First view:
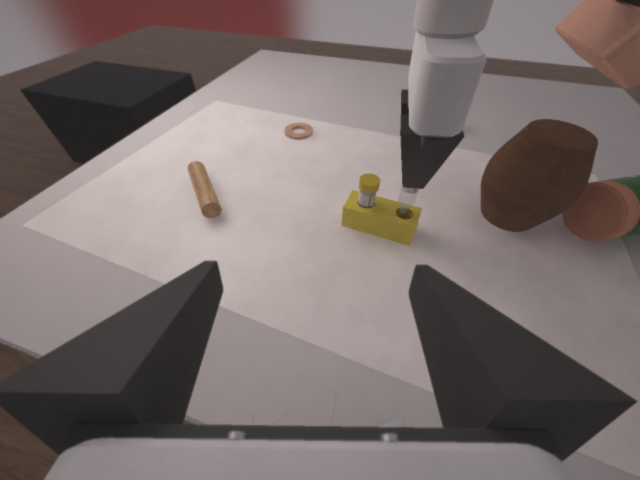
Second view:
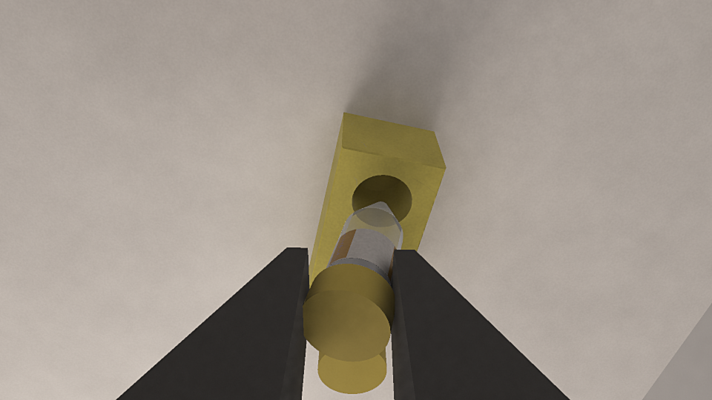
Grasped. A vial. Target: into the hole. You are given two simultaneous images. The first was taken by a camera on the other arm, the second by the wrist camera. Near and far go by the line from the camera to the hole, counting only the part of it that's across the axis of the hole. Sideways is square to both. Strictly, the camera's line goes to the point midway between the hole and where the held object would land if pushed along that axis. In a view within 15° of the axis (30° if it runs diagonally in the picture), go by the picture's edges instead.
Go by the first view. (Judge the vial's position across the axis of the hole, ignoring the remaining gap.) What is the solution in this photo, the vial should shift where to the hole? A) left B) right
B
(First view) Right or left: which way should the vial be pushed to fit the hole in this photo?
It should be pushed to the right.
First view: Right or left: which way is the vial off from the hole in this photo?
It's off to the left.
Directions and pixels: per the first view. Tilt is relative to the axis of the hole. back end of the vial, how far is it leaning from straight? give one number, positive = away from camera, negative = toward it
+11°
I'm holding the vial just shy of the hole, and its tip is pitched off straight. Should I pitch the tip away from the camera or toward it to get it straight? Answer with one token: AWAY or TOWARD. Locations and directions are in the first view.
AWAY
